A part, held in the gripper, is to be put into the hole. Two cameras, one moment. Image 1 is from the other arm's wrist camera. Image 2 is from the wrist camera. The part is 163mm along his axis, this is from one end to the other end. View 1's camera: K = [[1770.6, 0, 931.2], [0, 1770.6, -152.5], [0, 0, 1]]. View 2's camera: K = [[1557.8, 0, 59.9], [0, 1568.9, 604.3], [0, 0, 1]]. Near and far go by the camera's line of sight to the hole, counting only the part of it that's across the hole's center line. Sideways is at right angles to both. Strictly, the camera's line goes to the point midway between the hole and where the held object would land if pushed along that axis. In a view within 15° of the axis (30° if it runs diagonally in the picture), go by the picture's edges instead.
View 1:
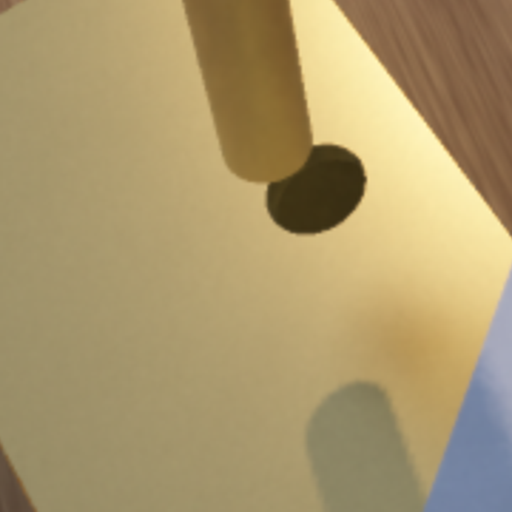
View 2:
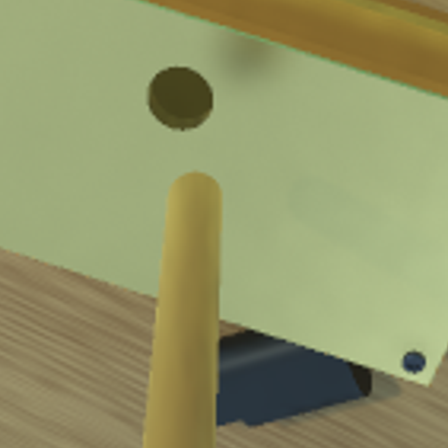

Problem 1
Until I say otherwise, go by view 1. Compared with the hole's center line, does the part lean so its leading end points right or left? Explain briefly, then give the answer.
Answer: Leading end at [267, 144]
20 mm back along its center line: [249, 58]
If it were straight, that would be at [209, 59]
The difference has a component of 33.6 px right
At about 9.92 px/mm, that's 33.6 / 9.92 = 3.4 mm
Its back end leans asin(3.4 / 20) = 10° that way, so its leading end points left
=> Left
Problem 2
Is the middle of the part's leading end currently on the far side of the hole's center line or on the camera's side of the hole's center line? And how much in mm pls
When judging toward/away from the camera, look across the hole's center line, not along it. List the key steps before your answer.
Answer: View 1: leading end at [267, 144], hole at [316, 188]
View 2: leading end at [195, 198], hole at [180, 98]
Let g be the gap along the axis, d the offset away from view 1's camera, and s the offset to the right in view 1
s ≈ -1.8 mm
In view 1 it looks 7.5 mm out along the axis: 0.53 g + 0.85 d + 0.01 s = 7.5
In view 2 it looks 9.5 mm across the axis (right is positive): -0.99 d - 0.1 s = 9.5
Solving: g = 29.3 mm, d = -9.4 mm
=> Camera's side, 9.4 mm
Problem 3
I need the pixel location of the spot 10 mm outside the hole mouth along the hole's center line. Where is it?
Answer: [293, 154]
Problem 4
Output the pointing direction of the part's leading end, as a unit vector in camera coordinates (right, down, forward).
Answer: [-0.19, 0.60, 0.78]
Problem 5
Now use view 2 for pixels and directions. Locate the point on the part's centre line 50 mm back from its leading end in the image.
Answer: [186, 324]
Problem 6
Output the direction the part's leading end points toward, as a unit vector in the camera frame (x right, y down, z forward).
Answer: [0.09, -0.60, 0.79]
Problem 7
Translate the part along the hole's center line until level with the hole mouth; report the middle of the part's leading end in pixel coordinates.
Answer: [222, 121]
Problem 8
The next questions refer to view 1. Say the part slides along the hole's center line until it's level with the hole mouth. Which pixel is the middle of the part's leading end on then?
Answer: [338, 246]
